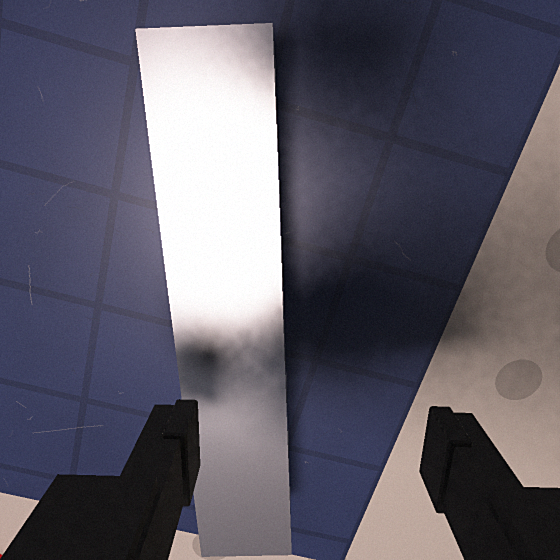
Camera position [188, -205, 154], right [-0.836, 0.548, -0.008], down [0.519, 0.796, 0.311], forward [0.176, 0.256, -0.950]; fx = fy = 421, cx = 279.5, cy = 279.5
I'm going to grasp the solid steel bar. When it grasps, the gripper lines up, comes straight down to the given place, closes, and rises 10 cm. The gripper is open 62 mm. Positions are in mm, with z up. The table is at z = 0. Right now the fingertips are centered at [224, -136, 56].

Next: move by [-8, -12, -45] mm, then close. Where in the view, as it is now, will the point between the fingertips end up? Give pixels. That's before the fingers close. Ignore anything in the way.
[306, 322]

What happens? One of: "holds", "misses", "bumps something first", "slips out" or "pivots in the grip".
bumps something first

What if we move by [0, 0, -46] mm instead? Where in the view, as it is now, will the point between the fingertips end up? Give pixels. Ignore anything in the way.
[304, 357]

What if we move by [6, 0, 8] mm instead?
[293, 466]

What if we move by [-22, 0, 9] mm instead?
[388, 422]
